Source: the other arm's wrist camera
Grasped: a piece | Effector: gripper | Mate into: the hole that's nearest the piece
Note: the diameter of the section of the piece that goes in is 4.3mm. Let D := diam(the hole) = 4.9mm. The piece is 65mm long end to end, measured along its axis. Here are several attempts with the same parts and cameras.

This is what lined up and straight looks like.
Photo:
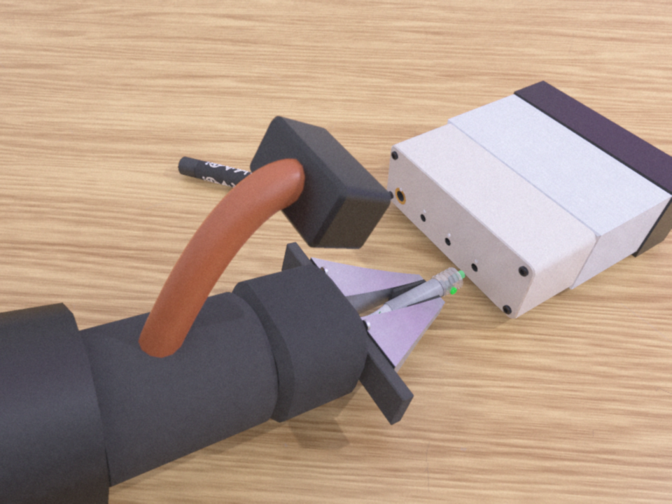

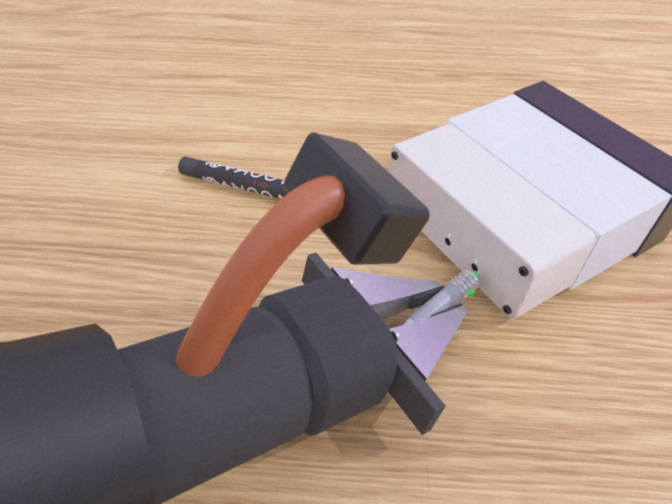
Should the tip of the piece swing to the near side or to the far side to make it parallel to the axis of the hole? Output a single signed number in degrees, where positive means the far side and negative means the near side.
-1

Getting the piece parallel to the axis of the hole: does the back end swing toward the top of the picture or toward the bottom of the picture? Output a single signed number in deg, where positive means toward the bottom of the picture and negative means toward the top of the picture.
-10

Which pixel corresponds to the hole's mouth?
(474, 267)

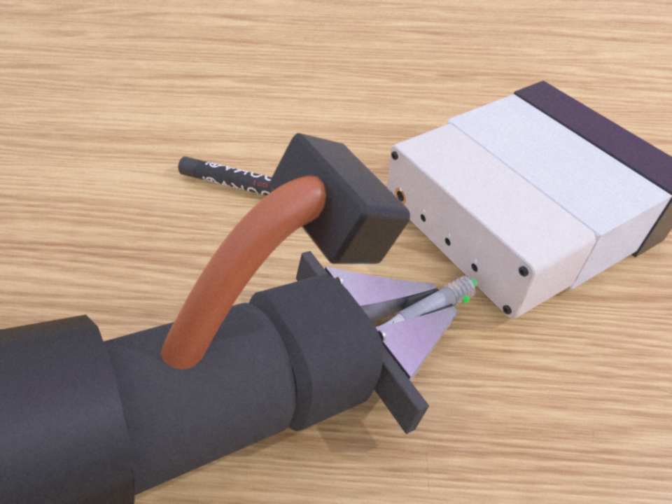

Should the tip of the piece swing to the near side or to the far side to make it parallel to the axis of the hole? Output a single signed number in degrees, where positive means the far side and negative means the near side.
1

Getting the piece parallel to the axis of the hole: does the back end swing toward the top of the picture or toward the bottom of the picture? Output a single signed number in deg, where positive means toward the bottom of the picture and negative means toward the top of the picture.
0

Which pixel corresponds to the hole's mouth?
(474, 267)

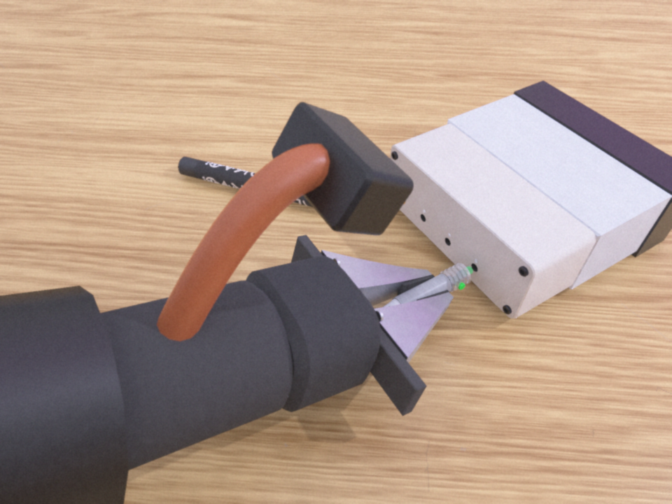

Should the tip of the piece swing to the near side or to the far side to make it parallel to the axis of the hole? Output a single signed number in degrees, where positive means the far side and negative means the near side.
0

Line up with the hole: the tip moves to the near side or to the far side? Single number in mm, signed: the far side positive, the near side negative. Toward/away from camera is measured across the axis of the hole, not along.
0

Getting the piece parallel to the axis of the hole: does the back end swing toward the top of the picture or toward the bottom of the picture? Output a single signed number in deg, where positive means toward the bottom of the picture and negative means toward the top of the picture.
0

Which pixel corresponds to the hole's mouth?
(474, 267)

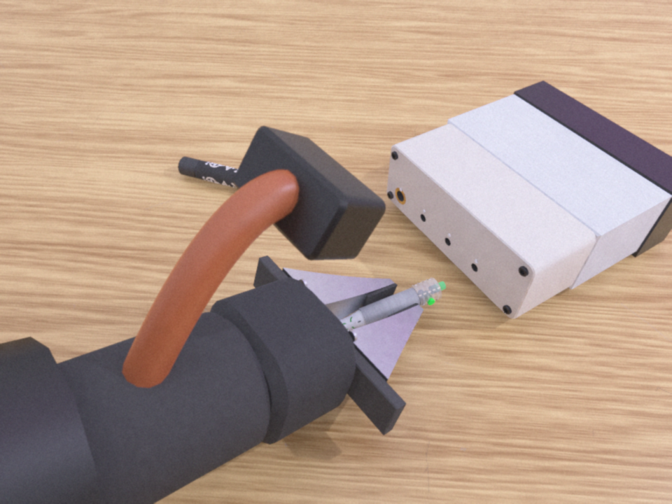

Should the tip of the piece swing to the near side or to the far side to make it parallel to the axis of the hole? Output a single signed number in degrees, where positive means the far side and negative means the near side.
7

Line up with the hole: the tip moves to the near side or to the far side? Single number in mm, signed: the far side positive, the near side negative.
-1

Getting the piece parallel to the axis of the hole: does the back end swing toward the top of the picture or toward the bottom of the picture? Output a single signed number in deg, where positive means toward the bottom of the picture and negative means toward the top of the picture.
5

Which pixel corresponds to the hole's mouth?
(474, 267)

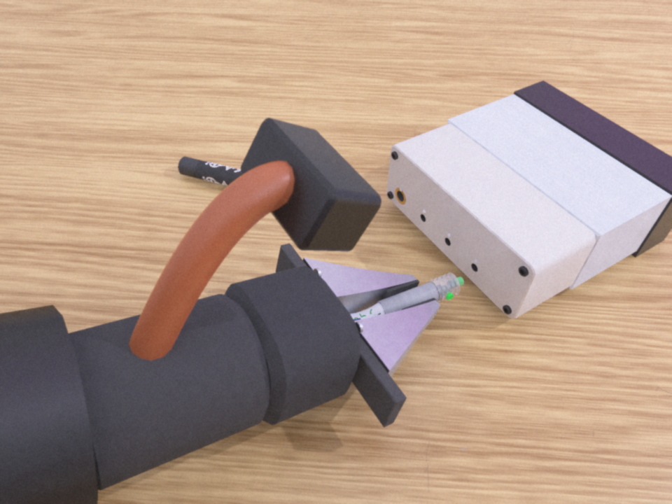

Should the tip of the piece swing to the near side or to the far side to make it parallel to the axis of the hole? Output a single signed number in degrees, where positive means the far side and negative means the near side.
3

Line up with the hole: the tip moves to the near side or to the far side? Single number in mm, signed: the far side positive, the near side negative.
1

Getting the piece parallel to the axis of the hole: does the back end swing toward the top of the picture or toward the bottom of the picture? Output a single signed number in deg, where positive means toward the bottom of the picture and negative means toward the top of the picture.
6

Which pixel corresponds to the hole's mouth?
(474, 267)

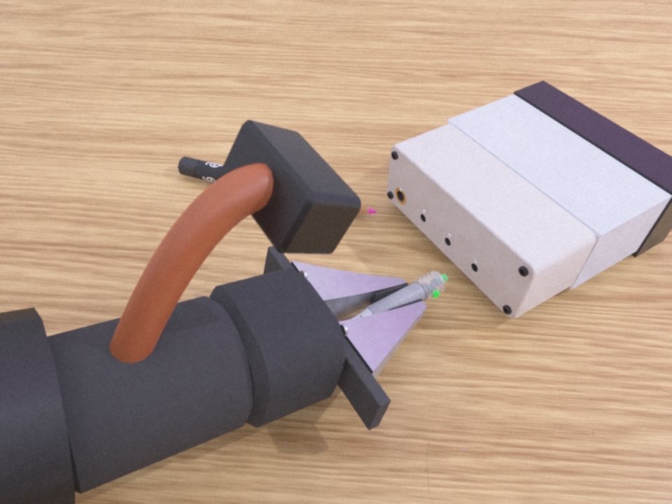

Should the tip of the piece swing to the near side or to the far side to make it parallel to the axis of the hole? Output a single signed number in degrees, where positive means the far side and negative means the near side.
0

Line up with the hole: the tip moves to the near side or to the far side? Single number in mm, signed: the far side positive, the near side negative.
-2

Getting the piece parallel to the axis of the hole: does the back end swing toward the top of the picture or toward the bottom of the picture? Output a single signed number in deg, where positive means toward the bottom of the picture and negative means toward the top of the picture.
0

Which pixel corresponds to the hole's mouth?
(474, 267)

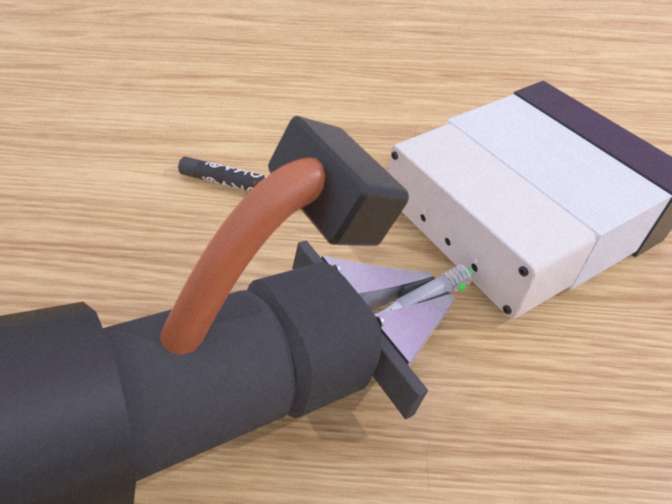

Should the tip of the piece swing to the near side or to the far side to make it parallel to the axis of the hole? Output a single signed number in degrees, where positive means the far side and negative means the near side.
0

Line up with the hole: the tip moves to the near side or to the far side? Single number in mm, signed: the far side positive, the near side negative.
-2

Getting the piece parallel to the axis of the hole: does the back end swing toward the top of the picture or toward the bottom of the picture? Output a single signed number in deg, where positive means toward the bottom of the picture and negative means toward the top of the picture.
-1

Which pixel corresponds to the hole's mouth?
(474, 267)
